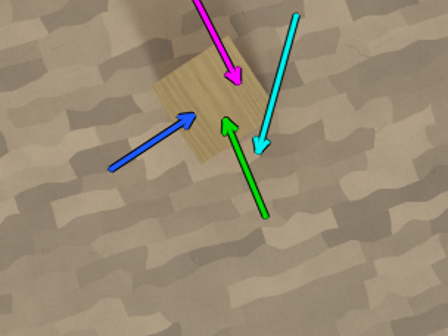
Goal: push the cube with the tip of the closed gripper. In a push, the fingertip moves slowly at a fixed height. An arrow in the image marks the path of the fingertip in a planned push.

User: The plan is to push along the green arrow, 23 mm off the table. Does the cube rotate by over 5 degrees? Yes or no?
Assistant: No
